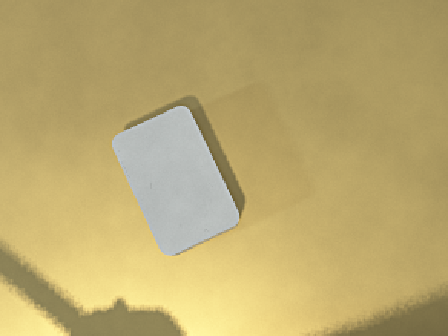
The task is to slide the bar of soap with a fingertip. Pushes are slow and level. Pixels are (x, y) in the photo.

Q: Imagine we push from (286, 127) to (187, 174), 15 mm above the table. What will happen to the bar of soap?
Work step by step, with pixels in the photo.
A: In the photo, it goes mostly left.
The center of mass is at (176, 182).
The push's line passes through the center of mass.
Pushing left, through the center of mass, slides it with almost no turn.
Answer: It slides along with almost no turn.
